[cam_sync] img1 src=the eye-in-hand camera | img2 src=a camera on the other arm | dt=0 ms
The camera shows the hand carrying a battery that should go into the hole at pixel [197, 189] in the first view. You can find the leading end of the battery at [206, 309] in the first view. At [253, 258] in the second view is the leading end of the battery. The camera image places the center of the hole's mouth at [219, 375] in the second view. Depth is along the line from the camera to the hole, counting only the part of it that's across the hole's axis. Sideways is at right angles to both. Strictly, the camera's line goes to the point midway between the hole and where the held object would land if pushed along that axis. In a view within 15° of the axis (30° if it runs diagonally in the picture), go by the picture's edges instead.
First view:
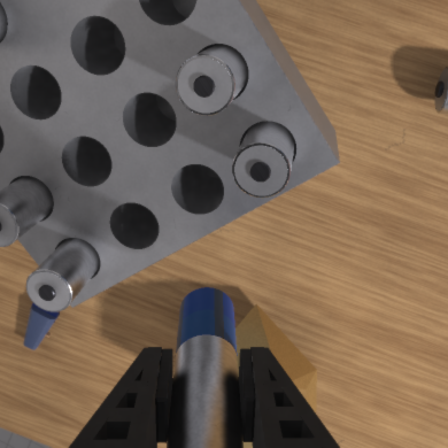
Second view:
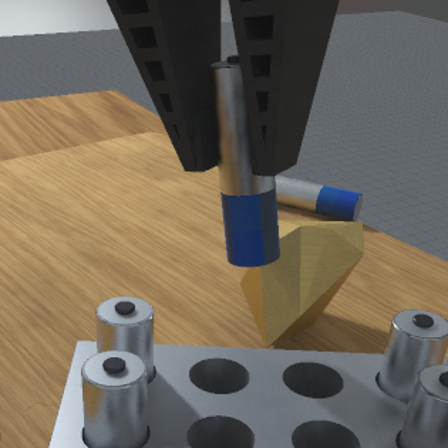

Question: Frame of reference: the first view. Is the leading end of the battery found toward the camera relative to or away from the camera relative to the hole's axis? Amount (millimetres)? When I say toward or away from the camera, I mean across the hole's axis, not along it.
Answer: away, 21 mm
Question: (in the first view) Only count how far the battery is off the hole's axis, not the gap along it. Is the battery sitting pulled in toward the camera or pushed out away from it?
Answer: Pushed out away from the camera, 21 mm.
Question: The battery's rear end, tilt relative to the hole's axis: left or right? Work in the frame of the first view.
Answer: right
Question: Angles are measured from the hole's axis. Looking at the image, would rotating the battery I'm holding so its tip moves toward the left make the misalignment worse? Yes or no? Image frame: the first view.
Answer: Yes
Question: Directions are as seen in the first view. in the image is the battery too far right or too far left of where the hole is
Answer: too far right
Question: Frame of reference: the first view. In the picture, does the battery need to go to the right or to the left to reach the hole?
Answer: It needs to go to the left.
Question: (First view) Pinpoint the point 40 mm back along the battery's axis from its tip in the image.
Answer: [205, 436]
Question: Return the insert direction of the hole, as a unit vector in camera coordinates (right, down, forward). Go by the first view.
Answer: [0.16, -0.33, 0.93]
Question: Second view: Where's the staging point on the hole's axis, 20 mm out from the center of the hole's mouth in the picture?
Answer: [224, 309]
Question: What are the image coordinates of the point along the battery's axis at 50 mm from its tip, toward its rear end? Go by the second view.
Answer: [237, 61]
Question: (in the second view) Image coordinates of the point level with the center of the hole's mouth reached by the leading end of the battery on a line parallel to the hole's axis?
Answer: [247, 325]
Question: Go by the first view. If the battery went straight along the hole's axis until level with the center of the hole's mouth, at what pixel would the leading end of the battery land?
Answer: [221, 267]
